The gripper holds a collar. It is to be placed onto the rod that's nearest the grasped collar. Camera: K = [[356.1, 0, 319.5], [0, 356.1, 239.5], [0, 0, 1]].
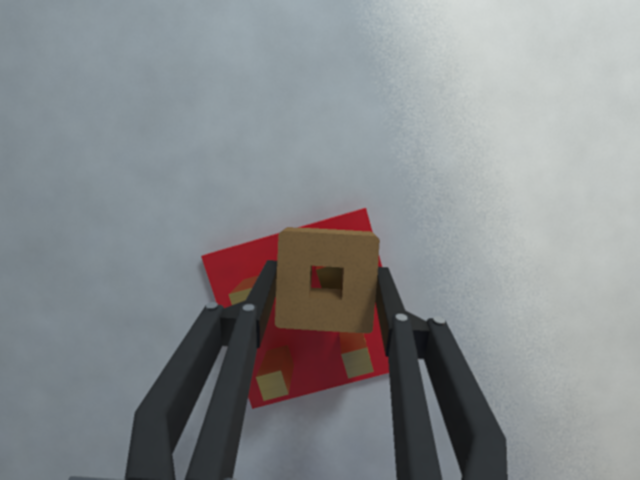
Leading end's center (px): (326, 273)
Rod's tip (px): (332, 278)
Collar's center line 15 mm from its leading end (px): (326, 280)
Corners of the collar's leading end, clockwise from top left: (284, 226), (375, 231), (368, 319), (280, 314)
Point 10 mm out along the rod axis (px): (332, 282)
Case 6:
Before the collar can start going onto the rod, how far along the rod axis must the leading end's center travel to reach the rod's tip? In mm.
Can't tell exactly from nearly end-on: probably 2 to 25 mm. A look from the side would settle it.
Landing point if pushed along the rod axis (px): (326, 270)
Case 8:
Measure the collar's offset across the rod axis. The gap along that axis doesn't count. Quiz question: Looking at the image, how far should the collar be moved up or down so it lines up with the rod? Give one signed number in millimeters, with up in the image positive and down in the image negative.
-5.0 mm
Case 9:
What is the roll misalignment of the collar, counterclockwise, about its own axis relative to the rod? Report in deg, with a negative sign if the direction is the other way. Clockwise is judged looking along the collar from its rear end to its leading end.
-19
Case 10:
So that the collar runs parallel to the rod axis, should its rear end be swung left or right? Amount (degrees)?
1 degree right
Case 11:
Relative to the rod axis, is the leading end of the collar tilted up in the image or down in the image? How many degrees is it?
0 degrees
